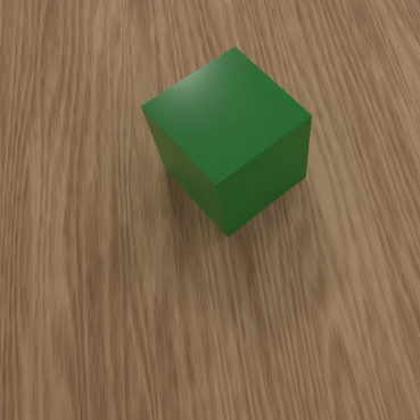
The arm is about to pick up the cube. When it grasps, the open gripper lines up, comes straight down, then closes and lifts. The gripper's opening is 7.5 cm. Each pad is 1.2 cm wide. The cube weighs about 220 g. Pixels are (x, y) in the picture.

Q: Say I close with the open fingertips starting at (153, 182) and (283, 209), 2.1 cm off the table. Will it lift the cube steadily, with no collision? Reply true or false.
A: false
